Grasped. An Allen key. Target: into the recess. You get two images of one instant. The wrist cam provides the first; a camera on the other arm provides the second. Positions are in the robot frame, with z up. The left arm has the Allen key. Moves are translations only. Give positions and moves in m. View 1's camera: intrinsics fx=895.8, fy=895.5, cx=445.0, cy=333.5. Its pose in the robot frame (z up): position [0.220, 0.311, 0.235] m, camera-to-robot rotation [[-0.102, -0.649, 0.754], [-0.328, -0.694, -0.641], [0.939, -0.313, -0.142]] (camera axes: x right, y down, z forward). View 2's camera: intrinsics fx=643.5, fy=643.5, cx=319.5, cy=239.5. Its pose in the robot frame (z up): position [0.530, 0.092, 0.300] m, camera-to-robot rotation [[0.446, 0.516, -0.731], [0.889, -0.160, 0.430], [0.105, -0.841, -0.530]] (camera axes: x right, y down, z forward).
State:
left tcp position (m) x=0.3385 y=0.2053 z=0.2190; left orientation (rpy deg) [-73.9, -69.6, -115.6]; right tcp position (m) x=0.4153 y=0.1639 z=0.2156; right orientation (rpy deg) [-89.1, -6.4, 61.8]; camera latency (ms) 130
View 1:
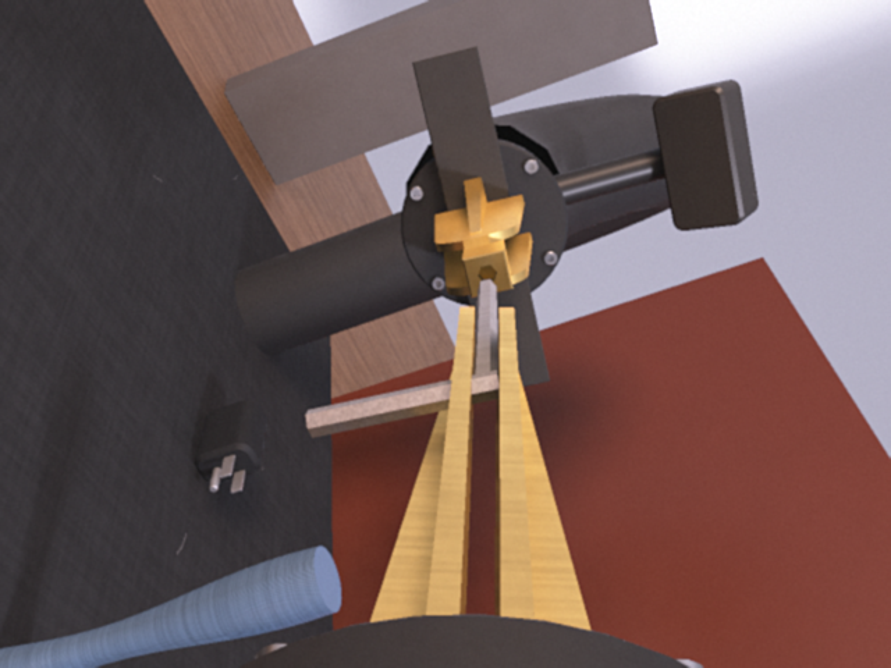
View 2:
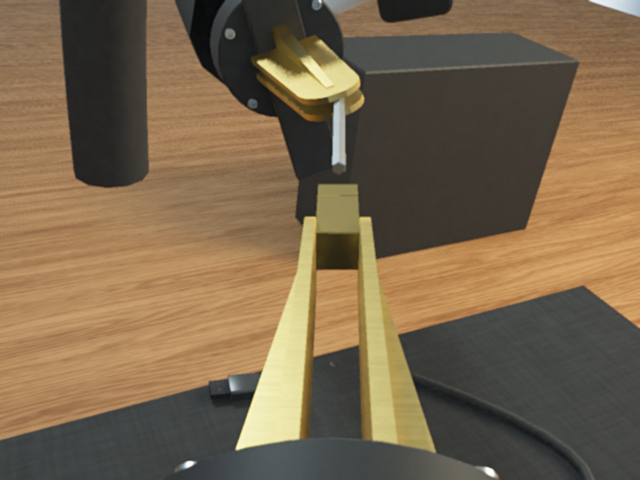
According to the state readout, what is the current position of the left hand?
x=0.3385 y=0.2053 z=0.2190

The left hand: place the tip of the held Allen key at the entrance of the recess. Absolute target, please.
x=0.3558 y=0.1958 z=0.2186
